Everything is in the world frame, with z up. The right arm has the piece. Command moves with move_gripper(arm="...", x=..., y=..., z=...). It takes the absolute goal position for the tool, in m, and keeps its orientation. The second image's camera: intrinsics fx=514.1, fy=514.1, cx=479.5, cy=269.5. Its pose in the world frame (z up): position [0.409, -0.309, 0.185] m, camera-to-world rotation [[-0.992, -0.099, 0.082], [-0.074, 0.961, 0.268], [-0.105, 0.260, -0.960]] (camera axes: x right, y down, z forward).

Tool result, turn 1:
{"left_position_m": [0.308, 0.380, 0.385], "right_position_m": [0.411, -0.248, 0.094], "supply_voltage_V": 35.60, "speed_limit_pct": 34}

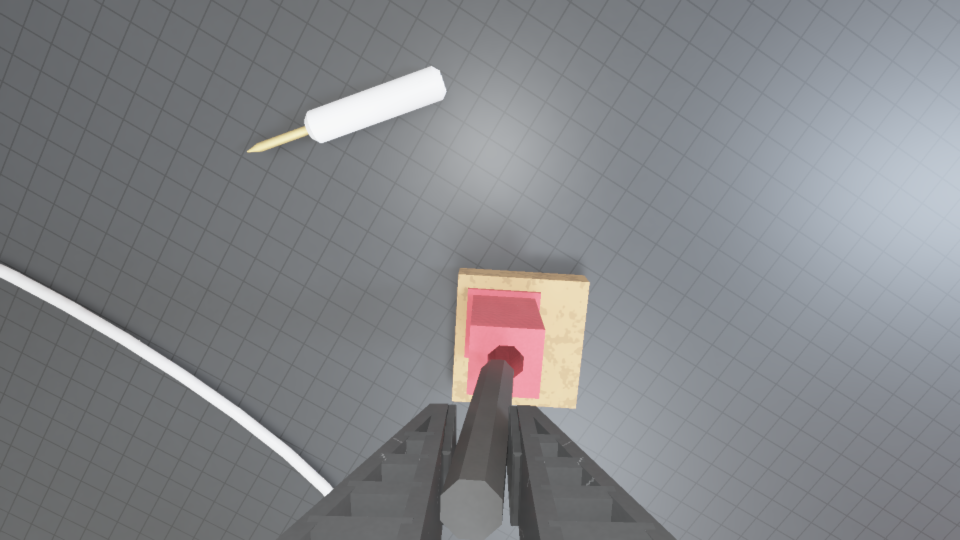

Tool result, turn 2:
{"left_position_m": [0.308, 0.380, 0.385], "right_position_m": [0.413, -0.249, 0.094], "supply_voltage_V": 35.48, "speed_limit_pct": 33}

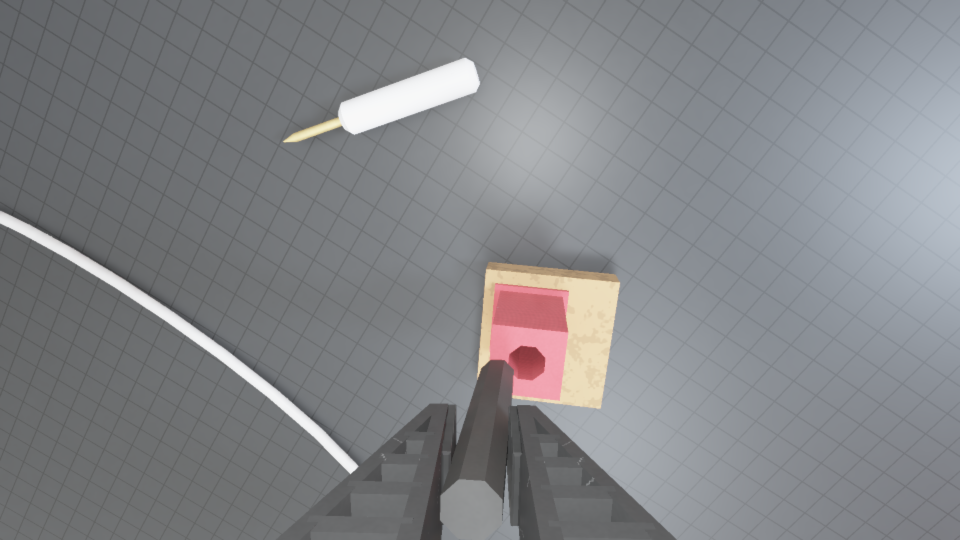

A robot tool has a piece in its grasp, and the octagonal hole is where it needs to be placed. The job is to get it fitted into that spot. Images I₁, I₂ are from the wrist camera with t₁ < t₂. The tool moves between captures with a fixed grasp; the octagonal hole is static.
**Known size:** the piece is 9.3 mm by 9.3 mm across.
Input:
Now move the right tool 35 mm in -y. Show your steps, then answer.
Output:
Now at [0.413, -0.249, 0.094]
Move by [0.000, -0.035, 0.000]
x: 0.413 + 0.000 = 0.413
y: -0.249 - 0.035 = -0.284
z: 0.094 + 0.000 = 0.094
Answer: move_gripper(arm="right", x=0.413, y=-0.284, z=0.094)
